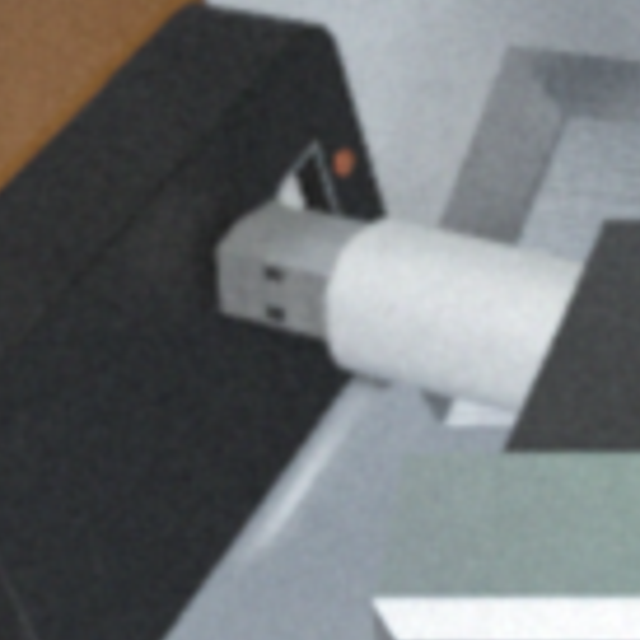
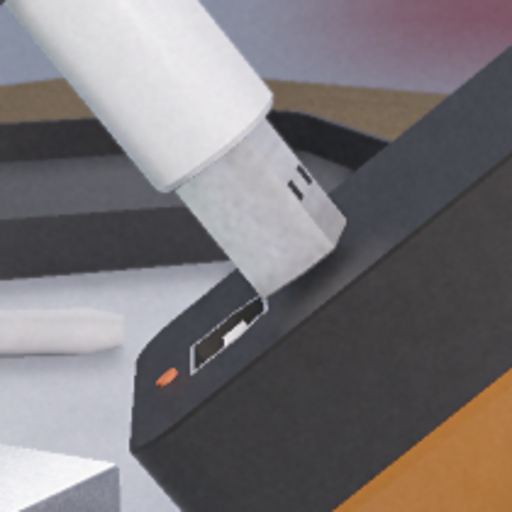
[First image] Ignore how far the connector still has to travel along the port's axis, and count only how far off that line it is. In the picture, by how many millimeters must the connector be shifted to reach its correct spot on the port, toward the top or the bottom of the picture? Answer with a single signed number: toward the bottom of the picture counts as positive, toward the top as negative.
-5 mm

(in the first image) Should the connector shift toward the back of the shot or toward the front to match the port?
Toward the back

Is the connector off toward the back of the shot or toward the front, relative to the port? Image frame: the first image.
Toward the front

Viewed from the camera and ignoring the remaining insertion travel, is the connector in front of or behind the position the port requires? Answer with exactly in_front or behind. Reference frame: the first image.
in_front

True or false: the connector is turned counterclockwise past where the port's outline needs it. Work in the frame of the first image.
False

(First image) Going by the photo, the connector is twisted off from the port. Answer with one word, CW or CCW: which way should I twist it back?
CCW

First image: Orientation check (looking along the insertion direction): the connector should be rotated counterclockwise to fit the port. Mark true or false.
True
